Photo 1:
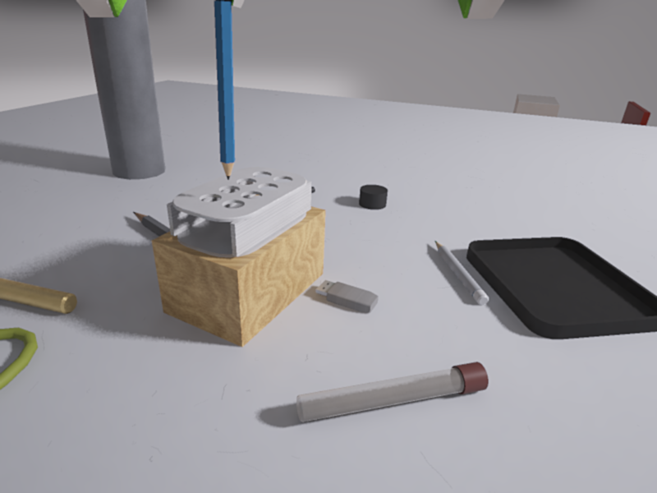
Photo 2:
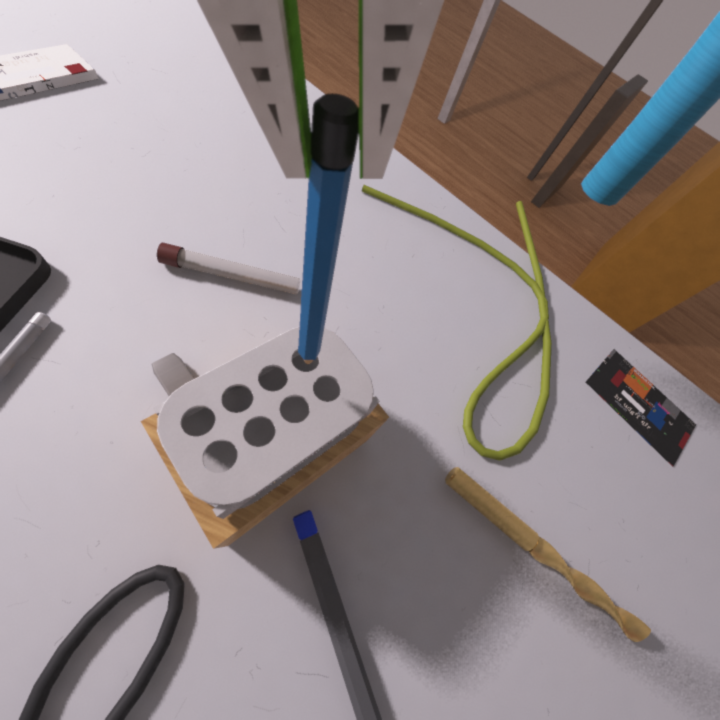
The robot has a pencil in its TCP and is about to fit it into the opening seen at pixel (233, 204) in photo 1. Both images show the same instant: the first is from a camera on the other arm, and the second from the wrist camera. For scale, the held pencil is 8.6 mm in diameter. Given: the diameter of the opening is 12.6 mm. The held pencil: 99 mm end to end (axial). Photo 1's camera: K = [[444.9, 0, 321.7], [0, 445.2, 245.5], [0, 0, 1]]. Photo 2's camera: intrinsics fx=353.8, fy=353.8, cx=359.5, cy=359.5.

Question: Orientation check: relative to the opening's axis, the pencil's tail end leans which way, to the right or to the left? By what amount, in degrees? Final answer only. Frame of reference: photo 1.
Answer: right, 2°
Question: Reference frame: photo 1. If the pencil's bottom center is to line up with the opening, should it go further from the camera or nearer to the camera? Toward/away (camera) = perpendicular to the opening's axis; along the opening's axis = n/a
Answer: nearer
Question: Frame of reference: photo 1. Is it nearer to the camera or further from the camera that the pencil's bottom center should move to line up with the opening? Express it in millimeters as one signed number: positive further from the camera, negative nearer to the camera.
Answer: -8
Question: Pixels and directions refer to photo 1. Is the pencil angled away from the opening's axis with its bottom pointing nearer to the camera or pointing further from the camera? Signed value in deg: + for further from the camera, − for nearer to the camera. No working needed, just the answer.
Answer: +1
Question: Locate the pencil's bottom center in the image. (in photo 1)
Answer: [228, 179]
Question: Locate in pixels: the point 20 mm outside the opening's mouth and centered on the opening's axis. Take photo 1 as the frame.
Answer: [231, 169]
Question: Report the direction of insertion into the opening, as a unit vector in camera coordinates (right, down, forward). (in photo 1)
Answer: [-0.03, 0.88, 0.47]
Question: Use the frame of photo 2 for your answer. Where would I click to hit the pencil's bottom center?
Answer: [307, 364]
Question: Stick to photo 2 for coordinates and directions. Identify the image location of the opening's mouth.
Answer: [305, 359]
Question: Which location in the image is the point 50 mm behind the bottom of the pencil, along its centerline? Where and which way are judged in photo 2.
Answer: [316, 286]
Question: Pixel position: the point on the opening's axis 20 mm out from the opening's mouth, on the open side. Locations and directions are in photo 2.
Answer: [309, 337]
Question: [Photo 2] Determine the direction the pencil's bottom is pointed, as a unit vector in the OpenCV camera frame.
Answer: [-0.18, 0.46, 0.87]
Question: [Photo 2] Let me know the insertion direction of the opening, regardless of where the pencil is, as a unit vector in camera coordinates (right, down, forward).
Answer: [-0.21, 0.44, 0.87]
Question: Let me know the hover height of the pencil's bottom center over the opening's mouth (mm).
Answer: 12 mm
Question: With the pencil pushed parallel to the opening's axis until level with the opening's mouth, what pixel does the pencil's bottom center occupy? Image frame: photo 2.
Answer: [305, 375]
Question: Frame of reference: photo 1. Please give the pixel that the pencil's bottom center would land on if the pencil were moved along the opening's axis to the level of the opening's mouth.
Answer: [229, 199]
